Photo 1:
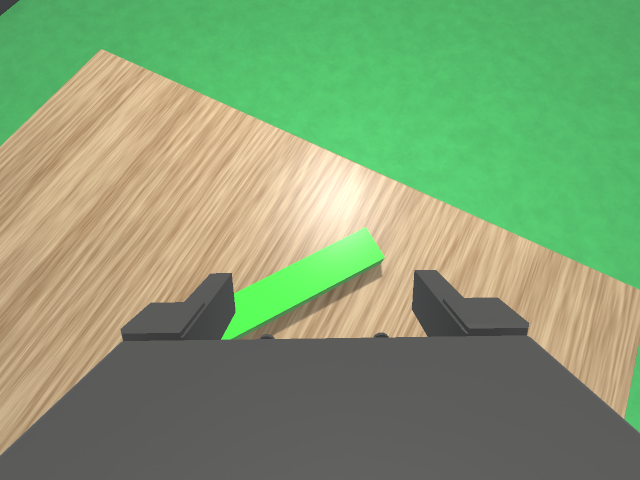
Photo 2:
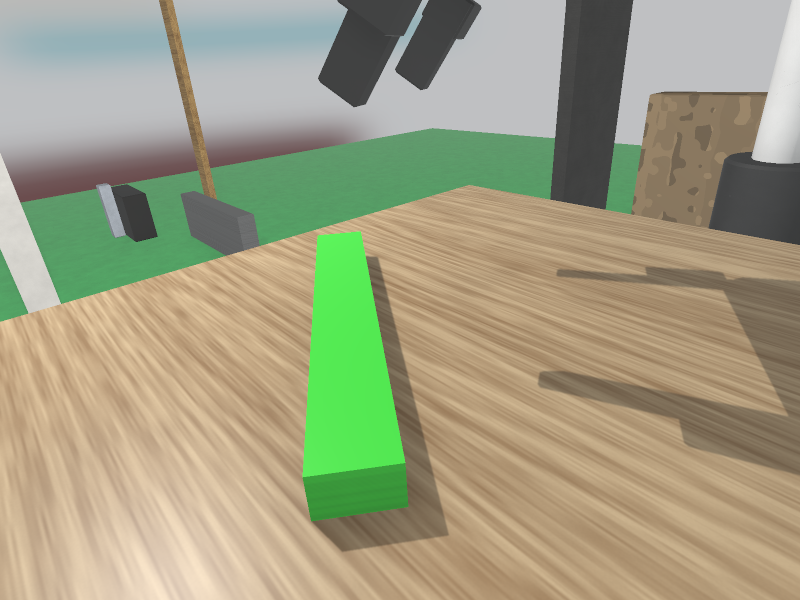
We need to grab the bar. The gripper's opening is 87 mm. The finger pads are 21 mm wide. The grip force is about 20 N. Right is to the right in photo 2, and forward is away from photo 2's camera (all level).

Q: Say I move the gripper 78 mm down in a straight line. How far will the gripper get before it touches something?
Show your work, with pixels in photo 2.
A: Path of the gripper's tip: (381, 86) to (390, 230)
Height above the table: 118 mm to 40 mm
Nothing is in the way.
Answer: All the way
